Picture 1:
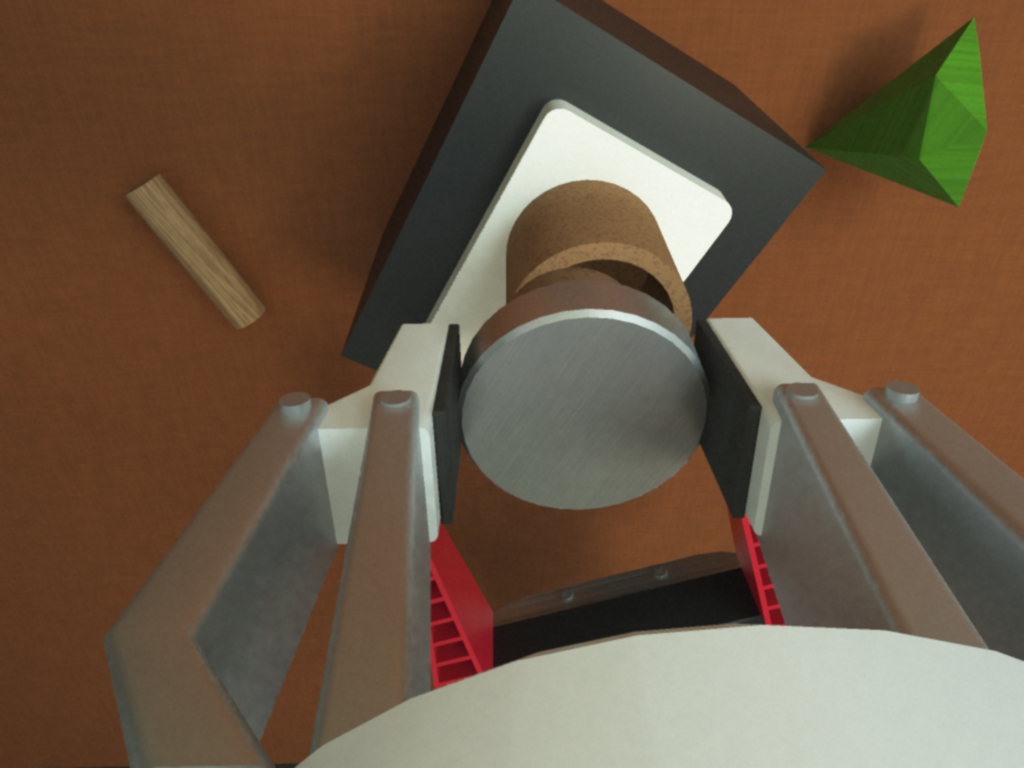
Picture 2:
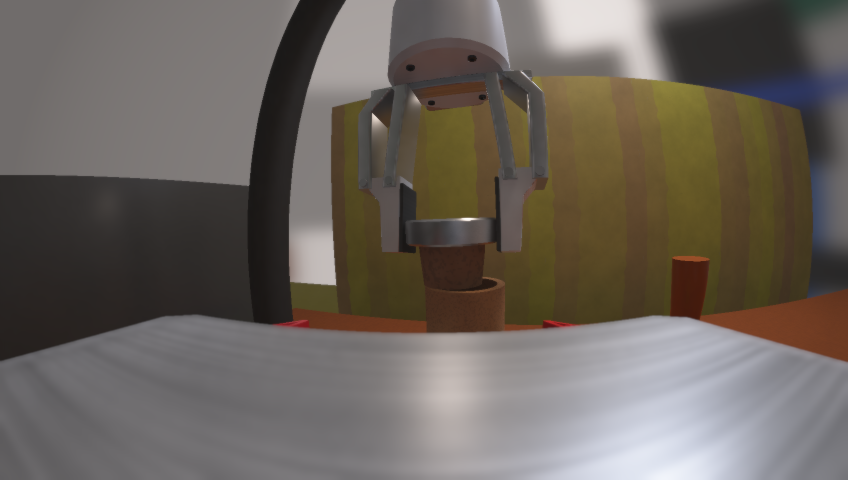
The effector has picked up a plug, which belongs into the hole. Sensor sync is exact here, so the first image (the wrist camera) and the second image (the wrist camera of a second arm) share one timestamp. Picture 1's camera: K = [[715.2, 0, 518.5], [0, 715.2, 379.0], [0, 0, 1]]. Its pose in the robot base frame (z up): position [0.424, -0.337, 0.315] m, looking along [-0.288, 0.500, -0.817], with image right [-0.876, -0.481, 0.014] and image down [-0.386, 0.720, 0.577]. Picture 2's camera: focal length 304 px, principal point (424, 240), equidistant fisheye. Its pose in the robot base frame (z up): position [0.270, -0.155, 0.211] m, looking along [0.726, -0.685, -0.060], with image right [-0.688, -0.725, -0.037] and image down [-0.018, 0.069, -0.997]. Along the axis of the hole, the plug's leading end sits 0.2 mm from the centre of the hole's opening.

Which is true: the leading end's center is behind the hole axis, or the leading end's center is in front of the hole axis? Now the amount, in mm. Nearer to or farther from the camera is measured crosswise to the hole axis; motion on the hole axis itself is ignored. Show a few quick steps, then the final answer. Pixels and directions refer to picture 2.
Picture 2: leading end at (453, 283), hole at (464, 283)
Picture 1: leading end at (570, 328), hole at (598, 328)
Let g be the gap along the axis, d the offset away from picture 2's camera, and s the offset to the right in picture 2
s ≈ -6.1 mm
In picture 2 it looks 0.4 mm out along the axis: 0.98 g + 0.21 d = 0.4
In picture 1 it looks -1.2 mm out along the axis: 0.53 g - 0.85 d + 0.03 s = -1.2
Solving: g = 0.1 mm, d = 1.3 mm
Answer: behind, 1.3 mm

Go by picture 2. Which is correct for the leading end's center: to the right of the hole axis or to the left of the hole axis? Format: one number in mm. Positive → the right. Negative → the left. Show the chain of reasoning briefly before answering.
Leading end at (453, 283), hole at (464, 283)
Gap along the axis ≈ 0.2 mm
Pushed straight in, it lands at (453, 283)
Its miss has a component of 11.8 px to the left
Scale that way ≈ 1.93 px/mm
Offset = 11.8 / 1.93 = 6.1 mm
Answer: -6.1
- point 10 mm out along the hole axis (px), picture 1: (603, 353)
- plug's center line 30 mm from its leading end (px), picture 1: (582, 411)
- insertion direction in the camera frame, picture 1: [-0.01, -0.58, 0.82]
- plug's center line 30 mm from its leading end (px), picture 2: (451, 225)
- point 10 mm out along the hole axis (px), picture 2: (464, 264)
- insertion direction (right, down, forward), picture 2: [0.04, 1.00, 0.06]
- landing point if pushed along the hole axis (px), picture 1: (570, 328)
